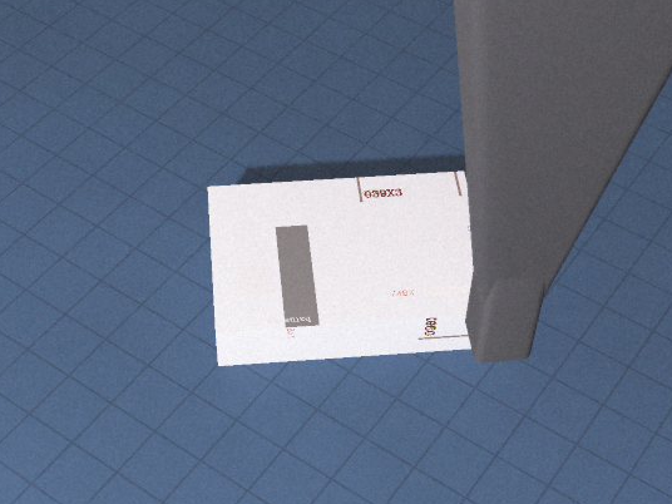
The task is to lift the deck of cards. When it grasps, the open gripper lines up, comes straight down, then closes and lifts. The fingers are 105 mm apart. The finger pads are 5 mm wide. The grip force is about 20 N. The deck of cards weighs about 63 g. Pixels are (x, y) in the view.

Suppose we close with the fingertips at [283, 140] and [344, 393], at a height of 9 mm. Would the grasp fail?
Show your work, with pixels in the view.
Way in: clear.
The fingers overlap it by 7 mm from their tips.
Width at the pads: 58 mm
Once gripped, the pads press on it about 5° from head-on.
Weight: about 63 g
Center of mass: [345, 264], 10 mm horizontally from the middle of where it's gripped
The pads can hold that.
Answer: No.
